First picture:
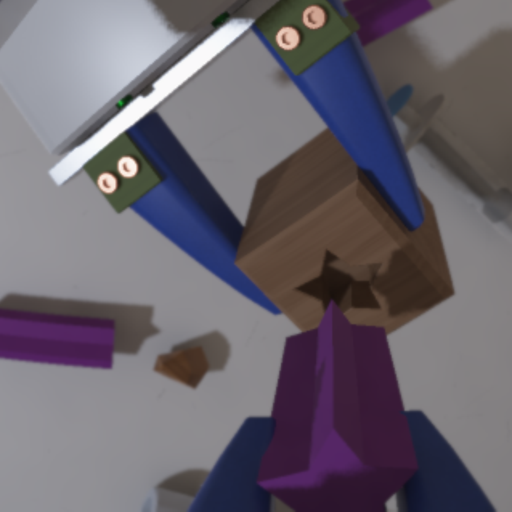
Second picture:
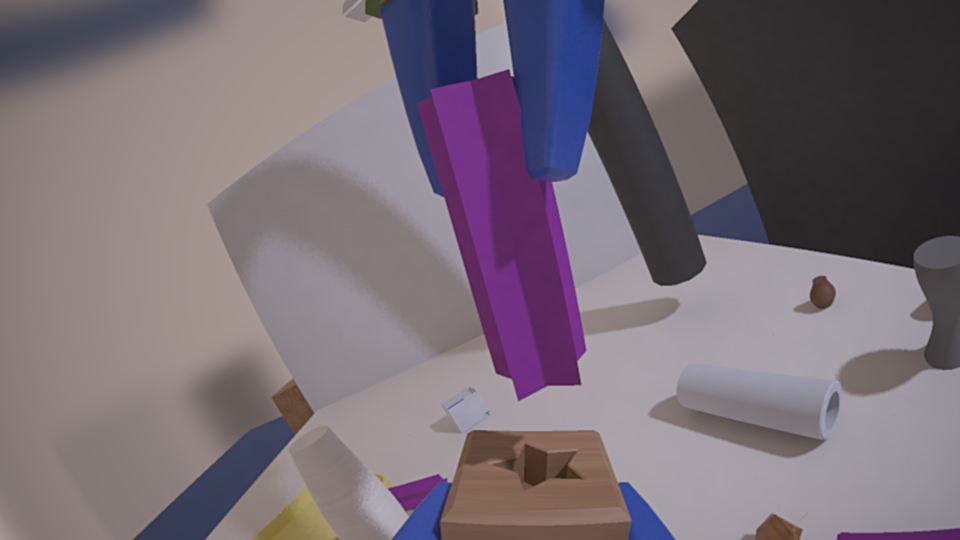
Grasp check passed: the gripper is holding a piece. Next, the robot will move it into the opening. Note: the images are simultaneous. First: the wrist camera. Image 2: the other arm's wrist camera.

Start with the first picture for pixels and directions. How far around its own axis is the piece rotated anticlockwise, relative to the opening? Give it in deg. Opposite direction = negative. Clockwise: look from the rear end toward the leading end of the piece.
-14
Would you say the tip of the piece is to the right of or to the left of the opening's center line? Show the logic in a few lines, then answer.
Leading end at (336, 347), opening at (343, 288)
Gap along the axis ≈ 25.7 mm
Pushed straight in, it lands at (338, 283)
Its miss has a component of 4.9 px to the left
Scale that way ≈ 3.89 px/mm
Offset = 4.9 / 3.89 = 1.3 mm
Answer: Left
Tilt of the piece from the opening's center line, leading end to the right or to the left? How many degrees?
Left, 1°
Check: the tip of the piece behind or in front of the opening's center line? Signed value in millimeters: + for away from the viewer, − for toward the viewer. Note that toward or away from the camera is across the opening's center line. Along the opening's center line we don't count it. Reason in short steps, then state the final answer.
The first picture: leading end at (336, 347), opening at (343, 288)
The second picture: leading end at (543, 370), opening at (540, 463)
Let g be the gap along the axis, d the offset away from the first picture's camera, and s the offset to the right in the first picture
s ≈ -1.3 mm
In the first picture it looks 13.3 mm out along the axis: 0.57 g + 0.82 d + 0.01 s = 13.3
In the second picture it looks 21.0 mm out along the axis: 0.86 g + 0.42 d + 0.29 s = 21.0
Solving: g = 25.6 mm, d = -1.6 mm
Answer: -1.6
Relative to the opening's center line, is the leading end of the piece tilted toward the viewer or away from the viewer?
Away
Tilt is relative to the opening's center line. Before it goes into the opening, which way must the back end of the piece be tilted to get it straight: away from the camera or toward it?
The back end must be tilted 19° away from the camera.
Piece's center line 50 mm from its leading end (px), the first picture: (338, 456)
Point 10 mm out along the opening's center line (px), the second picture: (541, 428)
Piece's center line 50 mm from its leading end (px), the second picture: (487, 146)
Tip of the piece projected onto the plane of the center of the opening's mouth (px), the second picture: (540, 468)
